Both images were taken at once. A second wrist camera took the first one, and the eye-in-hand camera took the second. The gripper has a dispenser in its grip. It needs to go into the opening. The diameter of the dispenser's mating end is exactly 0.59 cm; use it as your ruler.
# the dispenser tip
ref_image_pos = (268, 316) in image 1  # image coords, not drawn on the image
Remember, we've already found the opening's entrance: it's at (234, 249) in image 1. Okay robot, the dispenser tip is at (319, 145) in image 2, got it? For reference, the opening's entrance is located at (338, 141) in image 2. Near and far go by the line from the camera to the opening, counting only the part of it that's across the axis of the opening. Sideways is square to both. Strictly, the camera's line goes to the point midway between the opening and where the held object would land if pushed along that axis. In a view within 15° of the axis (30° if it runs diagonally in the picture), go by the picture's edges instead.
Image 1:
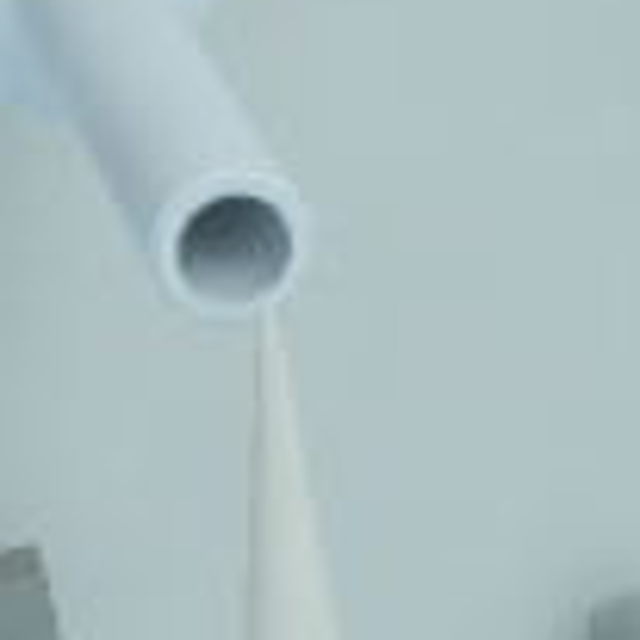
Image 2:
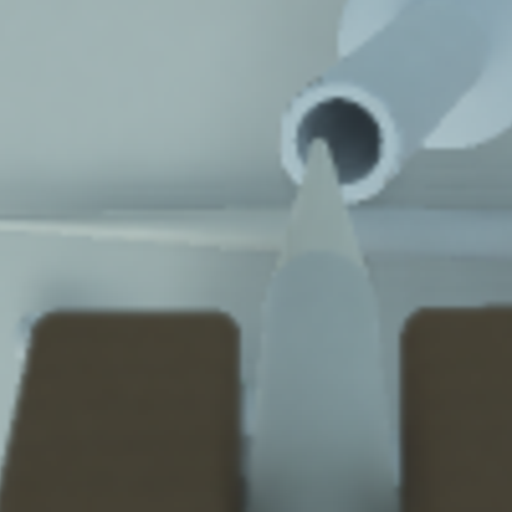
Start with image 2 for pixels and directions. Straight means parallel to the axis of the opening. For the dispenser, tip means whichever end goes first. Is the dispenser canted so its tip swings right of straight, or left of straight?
Left
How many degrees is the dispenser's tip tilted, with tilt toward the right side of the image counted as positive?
-12°
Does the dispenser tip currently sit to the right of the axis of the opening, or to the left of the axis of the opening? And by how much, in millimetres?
0 mm
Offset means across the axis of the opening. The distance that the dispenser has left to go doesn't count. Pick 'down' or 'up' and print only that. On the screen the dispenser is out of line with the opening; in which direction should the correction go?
down
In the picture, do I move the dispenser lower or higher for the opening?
Move it lower in the picture.
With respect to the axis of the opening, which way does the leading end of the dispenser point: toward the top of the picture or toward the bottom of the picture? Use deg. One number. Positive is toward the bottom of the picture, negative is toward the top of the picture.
1
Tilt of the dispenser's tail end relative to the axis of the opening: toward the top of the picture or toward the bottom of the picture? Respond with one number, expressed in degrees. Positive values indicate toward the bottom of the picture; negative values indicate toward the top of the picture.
-1
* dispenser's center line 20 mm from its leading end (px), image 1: (279, 483)
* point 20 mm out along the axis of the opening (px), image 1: (314, 383)
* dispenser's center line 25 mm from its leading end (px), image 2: (319, 211)
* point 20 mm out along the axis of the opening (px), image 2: (285, 192)
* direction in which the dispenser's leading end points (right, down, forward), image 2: [-0.02, -0.07, 1.00]
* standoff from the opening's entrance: 8 mm
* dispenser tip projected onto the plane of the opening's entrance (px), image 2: (338, 127)
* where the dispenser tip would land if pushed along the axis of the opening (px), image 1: (238, 266)
